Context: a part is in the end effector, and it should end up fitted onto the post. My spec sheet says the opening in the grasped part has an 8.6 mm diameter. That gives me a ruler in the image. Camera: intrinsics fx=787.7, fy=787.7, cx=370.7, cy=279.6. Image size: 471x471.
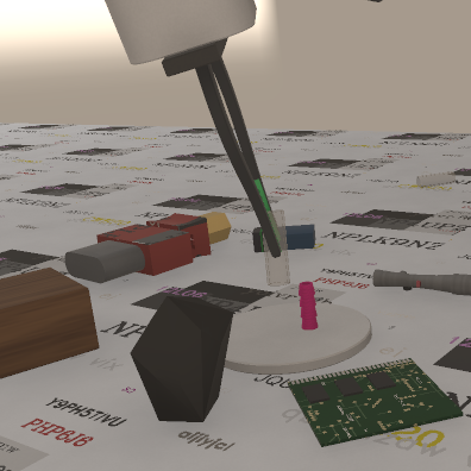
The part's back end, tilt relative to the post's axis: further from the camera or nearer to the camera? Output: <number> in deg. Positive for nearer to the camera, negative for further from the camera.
-8
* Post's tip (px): [305, 283]
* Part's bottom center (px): [278, 283]
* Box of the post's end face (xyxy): [299, 281, 312, 285]
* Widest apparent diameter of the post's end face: 13 px
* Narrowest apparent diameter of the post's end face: 4 px
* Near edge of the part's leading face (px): [278, 286]
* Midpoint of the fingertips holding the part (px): [277, 246]
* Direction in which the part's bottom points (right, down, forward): [0.07, 0.98, 0.18]
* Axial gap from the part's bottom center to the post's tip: 1.2 mm
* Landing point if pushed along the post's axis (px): [279, 286]
